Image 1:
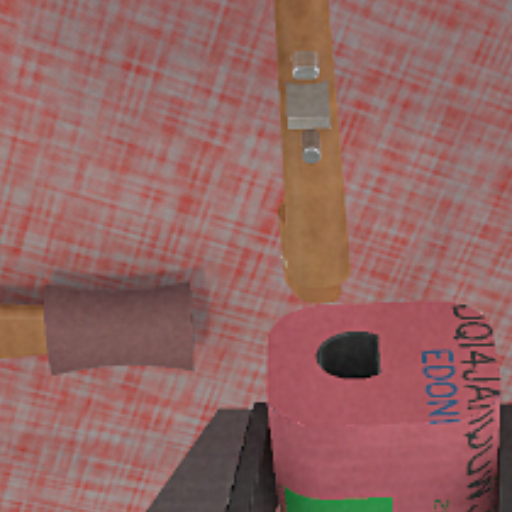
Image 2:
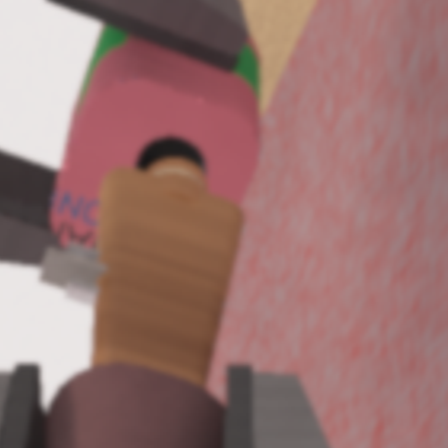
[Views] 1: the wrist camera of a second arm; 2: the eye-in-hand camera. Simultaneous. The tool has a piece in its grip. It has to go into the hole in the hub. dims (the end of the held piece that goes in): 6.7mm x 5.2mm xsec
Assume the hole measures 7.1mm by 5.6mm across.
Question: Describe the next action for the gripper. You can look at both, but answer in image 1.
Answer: Shift the piece 2.9 mm right. Then guide it straight in.
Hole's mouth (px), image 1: [355, 354]
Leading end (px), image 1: [320, 286]
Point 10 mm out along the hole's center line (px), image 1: [351, 269]
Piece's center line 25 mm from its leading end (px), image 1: [303, 32]
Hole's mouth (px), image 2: [170, 168]
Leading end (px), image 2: [176, 182]
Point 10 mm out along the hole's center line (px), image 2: [166, 214]
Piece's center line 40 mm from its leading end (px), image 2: [144, 406]
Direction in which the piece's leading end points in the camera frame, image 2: [0.06, -0.61, 0.79]
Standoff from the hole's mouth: 8.2 mm
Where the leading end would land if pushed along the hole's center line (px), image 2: [179, 145]
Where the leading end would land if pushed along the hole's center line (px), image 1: [325, 356]
